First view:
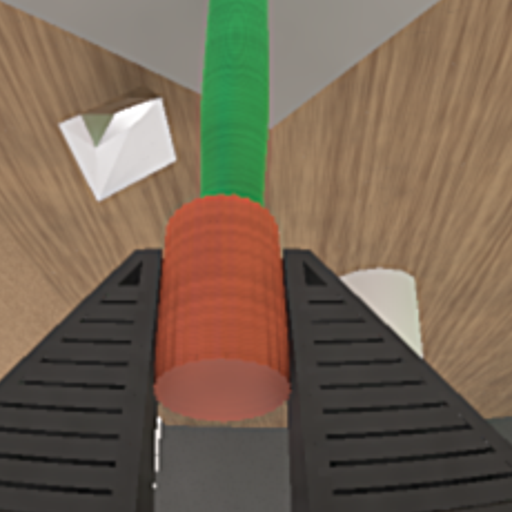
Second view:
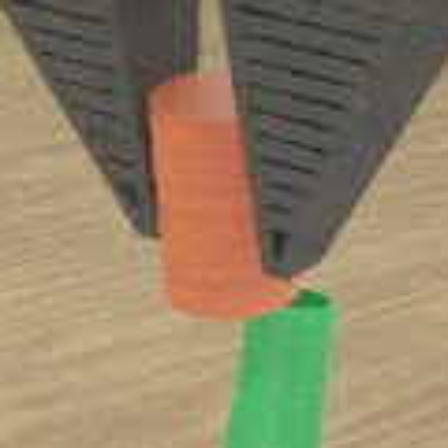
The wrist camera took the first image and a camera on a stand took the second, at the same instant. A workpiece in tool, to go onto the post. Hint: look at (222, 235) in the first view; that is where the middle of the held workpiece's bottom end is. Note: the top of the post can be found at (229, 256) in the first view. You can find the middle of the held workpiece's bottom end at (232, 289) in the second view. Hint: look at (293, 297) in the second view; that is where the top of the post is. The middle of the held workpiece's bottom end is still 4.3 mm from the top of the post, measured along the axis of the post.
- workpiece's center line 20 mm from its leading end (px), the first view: (222, 328)
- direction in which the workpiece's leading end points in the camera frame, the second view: [0.08, 0.91, 0.41]
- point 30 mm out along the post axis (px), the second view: (320, 110)
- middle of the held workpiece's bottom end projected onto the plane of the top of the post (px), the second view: (228, 316)
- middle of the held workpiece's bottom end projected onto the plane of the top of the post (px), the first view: (223, 214)

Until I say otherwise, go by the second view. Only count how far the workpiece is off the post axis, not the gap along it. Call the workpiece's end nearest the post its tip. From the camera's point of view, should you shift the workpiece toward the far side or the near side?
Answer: The far side

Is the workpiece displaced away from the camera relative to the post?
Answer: No
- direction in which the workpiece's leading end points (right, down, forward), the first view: [0.00, -0.70, 0.71]

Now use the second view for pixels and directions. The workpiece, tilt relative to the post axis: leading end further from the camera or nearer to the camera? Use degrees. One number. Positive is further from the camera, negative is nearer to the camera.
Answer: 9.7

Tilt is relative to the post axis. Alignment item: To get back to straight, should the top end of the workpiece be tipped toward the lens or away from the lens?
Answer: The top end should be tipped 9.7° away from the lens.
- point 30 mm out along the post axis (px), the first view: (224, 398)
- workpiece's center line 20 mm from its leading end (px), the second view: (224, 167)

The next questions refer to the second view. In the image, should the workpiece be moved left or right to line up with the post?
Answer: Right
